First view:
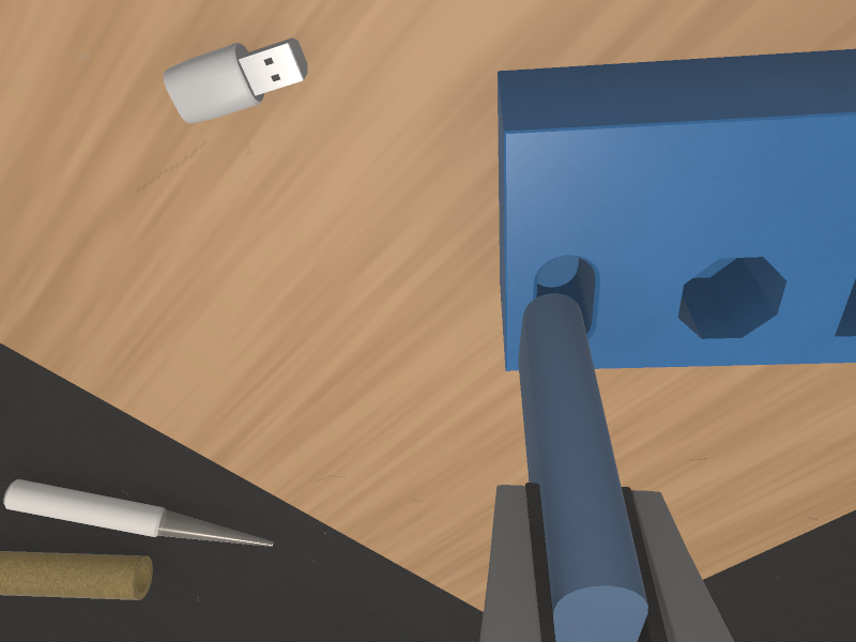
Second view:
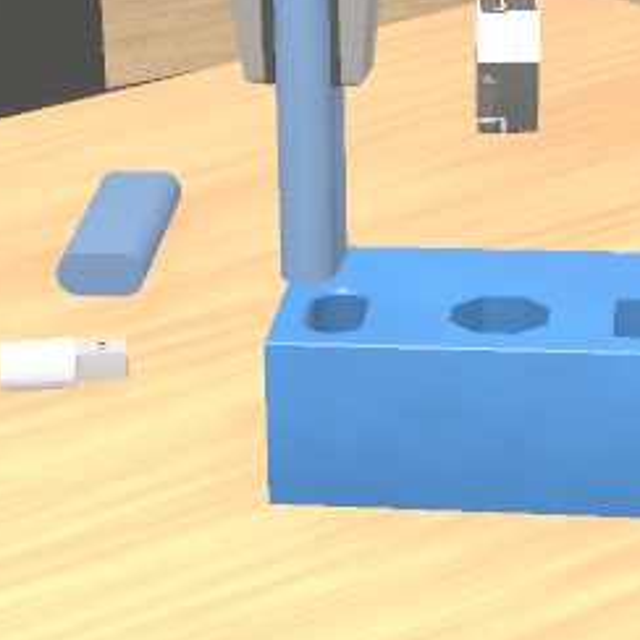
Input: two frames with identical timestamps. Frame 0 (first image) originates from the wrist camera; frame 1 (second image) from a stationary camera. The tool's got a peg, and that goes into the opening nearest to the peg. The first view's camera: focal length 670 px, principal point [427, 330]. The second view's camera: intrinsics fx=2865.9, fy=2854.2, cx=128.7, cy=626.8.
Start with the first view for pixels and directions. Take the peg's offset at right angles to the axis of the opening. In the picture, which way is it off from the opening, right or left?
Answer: left
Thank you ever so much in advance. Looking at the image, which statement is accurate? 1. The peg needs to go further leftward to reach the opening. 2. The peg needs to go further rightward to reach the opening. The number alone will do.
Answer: 2
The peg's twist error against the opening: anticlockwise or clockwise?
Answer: The twist error is clockwise.
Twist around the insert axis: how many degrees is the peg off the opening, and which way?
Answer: 4.6°, clockwise
